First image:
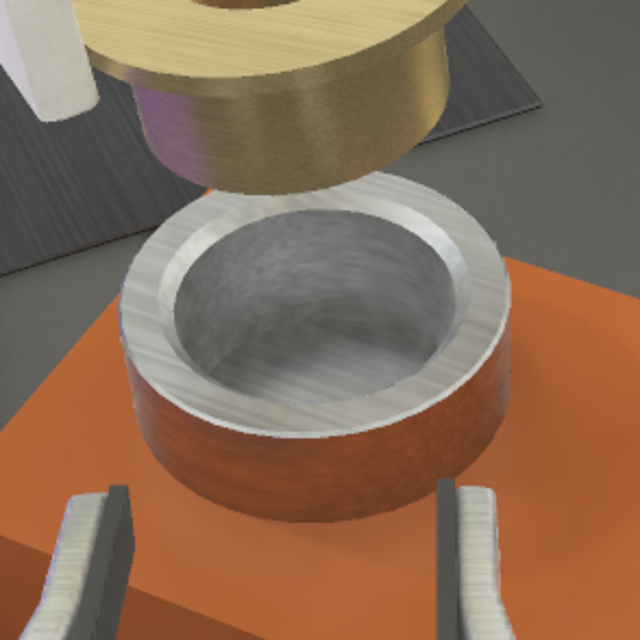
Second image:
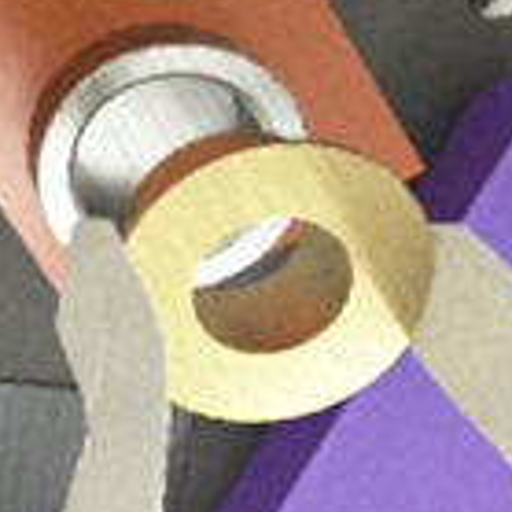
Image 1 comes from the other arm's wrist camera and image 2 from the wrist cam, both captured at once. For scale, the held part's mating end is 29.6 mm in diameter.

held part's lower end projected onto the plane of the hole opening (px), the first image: [316, 307]
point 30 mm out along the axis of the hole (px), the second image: [226, 249]
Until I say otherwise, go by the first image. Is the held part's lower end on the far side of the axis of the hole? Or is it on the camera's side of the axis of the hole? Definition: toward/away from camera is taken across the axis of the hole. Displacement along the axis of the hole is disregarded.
camera's side
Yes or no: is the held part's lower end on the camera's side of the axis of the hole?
yes
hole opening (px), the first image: [313, 292]
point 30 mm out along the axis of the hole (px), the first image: [290, 59]
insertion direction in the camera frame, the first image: [0.03, 0.63, 0.78]
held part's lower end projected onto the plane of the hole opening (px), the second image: [180, 158]
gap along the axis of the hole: 27 mm
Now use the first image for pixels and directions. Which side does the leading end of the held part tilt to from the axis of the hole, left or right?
right
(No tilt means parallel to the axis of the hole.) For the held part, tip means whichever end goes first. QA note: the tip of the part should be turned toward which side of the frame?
Left
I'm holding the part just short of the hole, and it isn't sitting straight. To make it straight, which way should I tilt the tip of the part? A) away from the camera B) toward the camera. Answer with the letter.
A
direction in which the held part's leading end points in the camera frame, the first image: [0.11, 0.66, 0.74]
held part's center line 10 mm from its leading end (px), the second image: [254, 262]
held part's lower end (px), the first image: [295, 97]
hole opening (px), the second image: [173, 171]
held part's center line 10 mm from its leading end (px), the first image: [278, 7]
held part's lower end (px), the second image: [229, 227]
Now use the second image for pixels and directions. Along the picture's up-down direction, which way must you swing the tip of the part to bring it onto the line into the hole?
Downward
